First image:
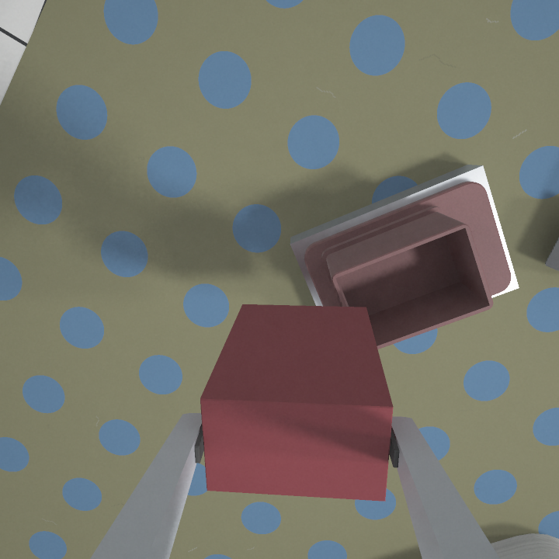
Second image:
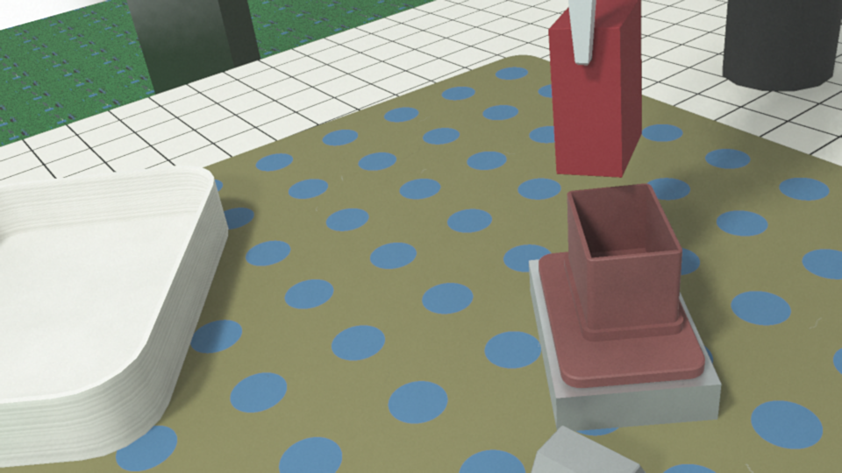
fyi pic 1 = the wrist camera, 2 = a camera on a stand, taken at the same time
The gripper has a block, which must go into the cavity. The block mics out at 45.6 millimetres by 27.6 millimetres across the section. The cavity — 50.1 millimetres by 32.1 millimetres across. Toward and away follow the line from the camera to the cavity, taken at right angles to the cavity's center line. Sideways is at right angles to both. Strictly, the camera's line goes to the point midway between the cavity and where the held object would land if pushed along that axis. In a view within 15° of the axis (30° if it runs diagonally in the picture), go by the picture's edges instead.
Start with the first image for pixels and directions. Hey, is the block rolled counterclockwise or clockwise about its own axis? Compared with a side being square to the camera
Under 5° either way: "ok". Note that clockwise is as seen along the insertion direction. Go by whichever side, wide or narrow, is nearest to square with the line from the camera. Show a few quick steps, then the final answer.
Across its leading end, its midline runs from x=243, y=337 to x=364, y=341
Square to the camera, that would run from x=243, y=334 to x=364, y=344
So it's rolled about 3° counterclockwise
Final answer: ok
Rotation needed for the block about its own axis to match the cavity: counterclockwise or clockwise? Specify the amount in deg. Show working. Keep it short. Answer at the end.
Across its leading end, its midline runs from x=243, y=337 to x=364, y=341
Matched to the cavity, that would run from x=249, y=358 to x=360, y=319
So it's rolled about 23° clockwise
Final answer: 23° counterclockwise
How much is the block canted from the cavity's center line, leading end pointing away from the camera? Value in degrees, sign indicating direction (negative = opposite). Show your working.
If it were straight, the block would be seen about 24° from end-on
It's seen about 26° from end-on
Its rear end leans 26 - 24 = 2° farther from the camera, so its leading end points closer to the camera
Final answer: -2
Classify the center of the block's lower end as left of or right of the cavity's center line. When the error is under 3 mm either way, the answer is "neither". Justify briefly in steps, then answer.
Leading end at x=303, y=339, cavity at x=412, y=291
Gap along the axis ≈ 6.6 mm
Pushed straight in, it lands at x=303, y=332
Its miss has a component of 116.9 px left
Scale that way ≈ 2.62 px/mm
Offset = 116.9 / 2.62 = 44.6 mm
Final answer: Left
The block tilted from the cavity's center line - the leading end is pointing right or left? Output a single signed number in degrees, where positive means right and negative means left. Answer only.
3
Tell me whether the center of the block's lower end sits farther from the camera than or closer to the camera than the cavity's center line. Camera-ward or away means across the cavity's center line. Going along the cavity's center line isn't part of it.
Farther
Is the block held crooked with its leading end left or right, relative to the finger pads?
Right
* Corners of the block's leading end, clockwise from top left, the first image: x=242, y=303, x=366, y=306, x=362, y=373, x=244, y=369
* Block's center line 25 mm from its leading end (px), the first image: x=300, y=373
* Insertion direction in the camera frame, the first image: [0.04, -0.28, 0.96]
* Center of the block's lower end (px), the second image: x=600, y=153
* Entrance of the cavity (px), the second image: x=620, y=219
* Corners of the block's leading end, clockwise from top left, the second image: x=581, y=132, x=642, y=134, x=622, y=178, x=556, y=174
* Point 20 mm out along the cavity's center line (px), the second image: x=621, y=174
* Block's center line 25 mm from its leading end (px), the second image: x=599, y=99
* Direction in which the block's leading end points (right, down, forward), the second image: [0.13, 0.87, 0.48]
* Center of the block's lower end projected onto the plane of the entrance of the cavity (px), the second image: x=600, y=166
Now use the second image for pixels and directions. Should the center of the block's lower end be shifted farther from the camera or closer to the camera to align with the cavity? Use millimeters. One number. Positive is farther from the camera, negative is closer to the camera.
-43.8
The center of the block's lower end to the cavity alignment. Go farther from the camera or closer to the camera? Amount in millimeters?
43.8 mm closer
